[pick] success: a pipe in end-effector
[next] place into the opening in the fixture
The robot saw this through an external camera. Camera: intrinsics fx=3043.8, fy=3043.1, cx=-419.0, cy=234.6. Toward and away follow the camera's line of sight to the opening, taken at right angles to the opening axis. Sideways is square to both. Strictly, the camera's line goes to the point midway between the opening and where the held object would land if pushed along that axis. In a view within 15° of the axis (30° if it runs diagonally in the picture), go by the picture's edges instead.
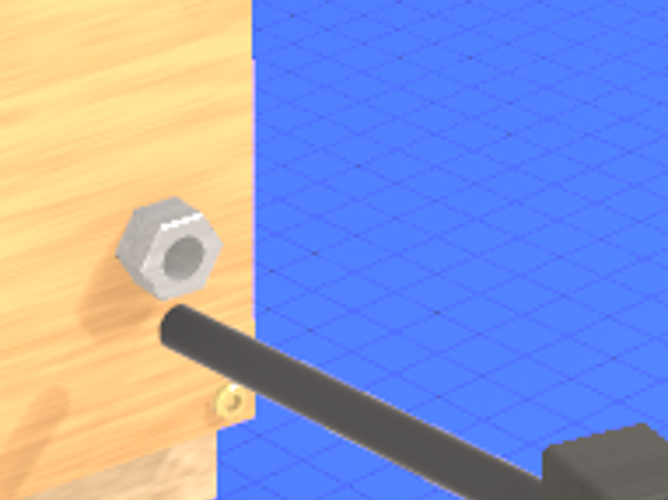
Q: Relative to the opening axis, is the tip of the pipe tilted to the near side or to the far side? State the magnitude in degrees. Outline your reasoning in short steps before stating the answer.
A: If it were straight, the pipe would be seen about 43° from end-on
It's seen about 45° from end-on
Its rear end leans 45 - 43 = 2° to the far side, so its tip points to the near side
Answer: 2° to the near side
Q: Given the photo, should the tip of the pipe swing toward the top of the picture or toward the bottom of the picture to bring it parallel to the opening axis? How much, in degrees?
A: 7° up
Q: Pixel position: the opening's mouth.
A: (183, 258)
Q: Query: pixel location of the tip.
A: (177, 326)
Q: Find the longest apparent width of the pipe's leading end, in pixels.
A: 47
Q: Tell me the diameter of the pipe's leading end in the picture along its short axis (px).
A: 34
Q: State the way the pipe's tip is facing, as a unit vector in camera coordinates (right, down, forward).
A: [-0.49, -0.30, 0.82]
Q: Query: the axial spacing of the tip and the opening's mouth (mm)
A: 6.7
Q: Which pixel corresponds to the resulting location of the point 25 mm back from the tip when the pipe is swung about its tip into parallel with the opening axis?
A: (272, 395)
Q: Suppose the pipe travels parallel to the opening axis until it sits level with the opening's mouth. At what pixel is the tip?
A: (152, 309)
